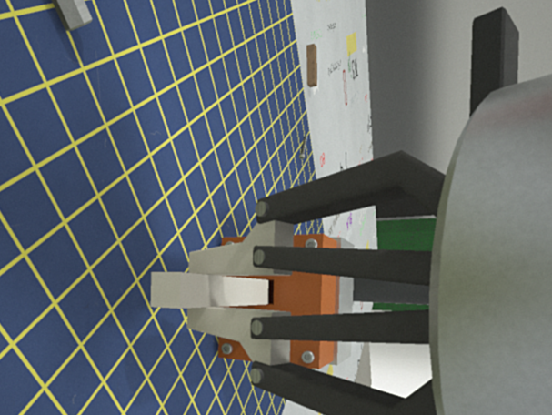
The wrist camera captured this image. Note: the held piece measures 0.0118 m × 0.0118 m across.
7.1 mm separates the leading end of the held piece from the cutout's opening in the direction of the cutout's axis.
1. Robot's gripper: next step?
It's lined up and straight, so guide it straight in.
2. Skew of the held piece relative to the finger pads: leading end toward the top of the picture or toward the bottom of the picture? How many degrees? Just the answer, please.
0°
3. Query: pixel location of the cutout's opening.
(261, 292)
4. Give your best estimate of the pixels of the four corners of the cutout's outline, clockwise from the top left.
(251, 279), (273, 280), (272, 304), (250, 303)
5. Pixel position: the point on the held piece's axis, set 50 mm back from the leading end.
(208, 290)
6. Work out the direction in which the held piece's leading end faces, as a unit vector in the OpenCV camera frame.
[0.48, 0.01, 0.88]
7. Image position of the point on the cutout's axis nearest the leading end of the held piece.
(256, 291)
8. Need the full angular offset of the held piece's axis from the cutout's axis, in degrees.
0°
